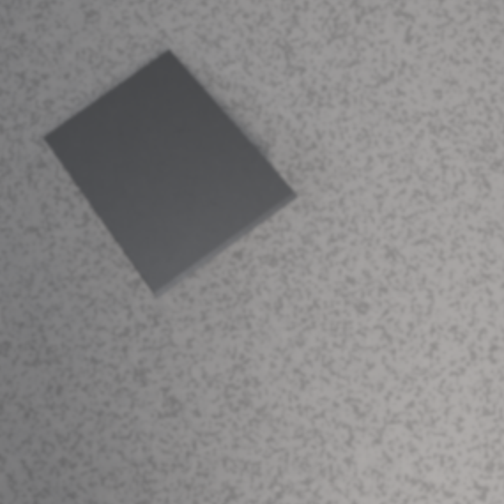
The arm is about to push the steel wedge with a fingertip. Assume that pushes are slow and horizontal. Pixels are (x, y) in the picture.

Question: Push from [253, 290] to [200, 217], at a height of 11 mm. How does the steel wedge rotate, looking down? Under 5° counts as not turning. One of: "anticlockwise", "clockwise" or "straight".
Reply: straight
